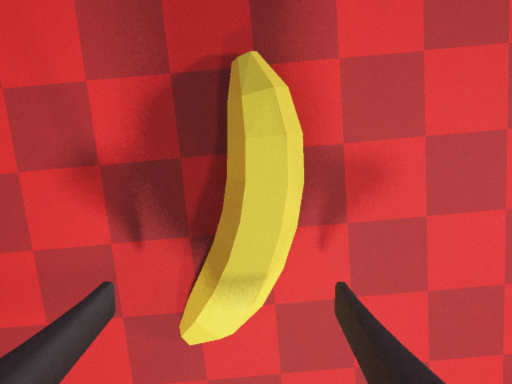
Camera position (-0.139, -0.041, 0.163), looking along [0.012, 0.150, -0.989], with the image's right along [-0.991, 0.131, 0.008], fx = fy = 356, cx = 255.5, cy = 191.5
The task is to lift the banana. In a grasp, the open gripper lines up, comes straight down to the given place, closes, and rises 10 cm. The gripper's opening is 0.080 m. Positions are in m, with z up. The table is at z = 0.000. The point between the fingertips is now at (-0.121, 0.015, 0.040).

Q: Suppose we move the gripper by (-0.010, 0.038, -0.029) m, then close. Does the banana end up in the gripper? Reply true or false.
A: false
